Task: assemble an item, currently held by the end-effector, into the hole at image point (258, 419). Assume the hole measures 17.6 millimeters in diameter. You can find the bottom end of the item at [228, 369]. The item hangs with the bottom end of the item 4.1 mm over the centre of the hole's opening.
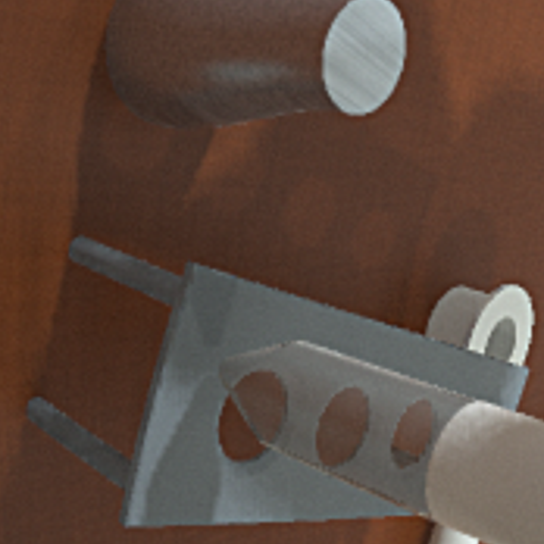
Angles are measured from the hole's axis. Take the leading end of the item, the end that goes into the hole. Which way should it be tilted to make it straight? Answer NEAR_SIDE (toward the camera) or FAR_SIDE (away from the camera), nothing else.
NEAR_SIDE
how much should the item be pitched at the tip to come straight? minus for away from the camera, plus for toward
+3°
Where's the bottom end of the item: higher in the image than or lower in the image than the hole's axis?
higher
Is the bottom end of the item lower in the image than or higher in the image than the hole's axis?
higher
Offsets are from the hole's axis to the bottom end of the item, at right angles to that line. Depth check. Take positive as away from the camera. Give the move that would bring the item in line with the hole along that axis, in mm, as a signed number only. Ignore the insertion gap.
+17
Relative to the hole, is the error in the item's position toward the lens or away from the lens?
Toward the lens
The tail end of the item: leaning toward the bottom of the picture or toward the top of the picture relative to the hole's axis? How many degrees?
up, 2°
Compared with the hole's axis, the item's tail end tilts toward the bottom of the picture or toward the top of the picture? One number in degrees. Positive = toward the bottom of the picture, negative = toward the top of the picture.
-2
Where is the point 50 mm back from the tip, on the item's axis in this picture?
[478, 469]
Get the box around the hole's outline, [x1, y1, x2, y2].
[222, 371, 292, 465]
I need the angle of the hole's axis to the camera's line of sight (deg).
48°
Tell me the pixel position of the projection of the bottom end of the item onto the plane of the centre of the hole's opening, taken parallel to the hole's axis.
[212, 362]
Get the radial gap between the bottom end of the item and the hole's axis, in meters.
0.017 m
